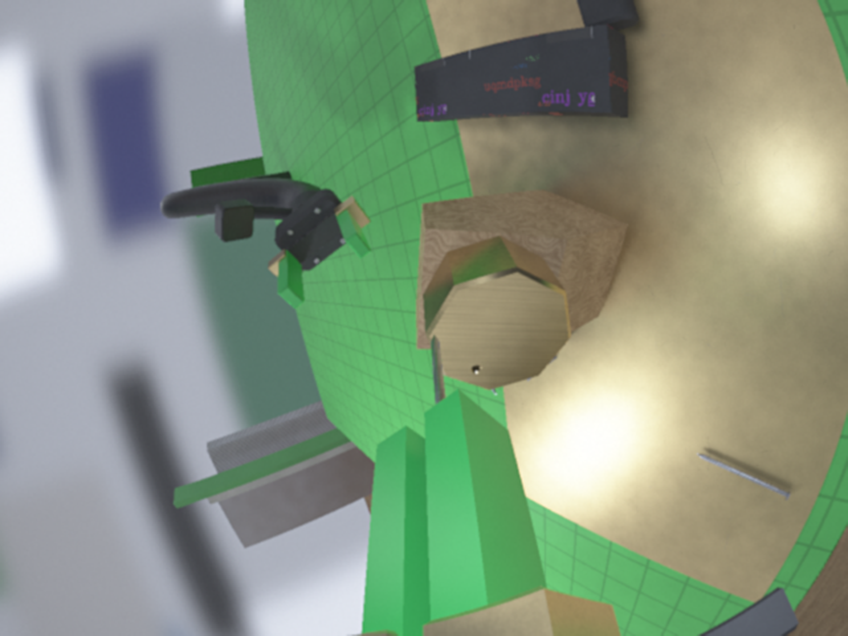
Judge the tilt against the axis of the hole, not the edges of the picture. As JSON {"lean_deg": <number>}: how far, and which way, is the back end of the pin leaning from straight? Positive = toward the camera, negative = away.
{"lean_deg": 6}

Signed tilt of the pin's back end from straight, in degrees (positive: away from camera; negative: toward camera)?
-6°

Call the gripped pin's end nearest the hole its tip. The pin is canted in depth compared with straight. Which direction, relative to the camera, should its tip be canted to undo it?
Toward the camera

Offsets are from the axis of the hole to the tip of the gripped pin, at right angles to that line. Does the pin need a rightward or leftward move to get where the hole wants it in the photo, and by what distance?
Rightward, 15 mm

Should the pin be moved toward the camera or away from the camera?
away from the camera

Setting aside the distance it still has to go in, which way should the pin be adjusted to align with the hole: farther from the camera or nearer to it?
Farther
